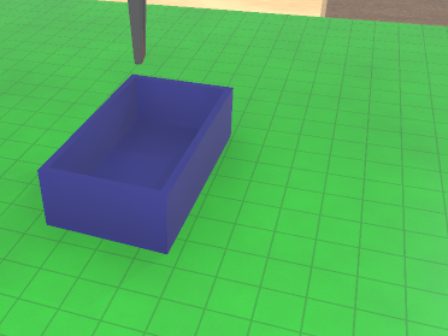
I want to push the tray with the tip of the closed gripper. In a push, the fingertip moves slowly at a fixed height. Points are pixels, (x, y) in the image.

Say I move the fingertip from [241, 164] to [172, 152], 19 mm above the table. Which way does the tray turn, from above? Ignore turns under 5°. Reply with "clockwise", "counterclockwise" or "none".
none
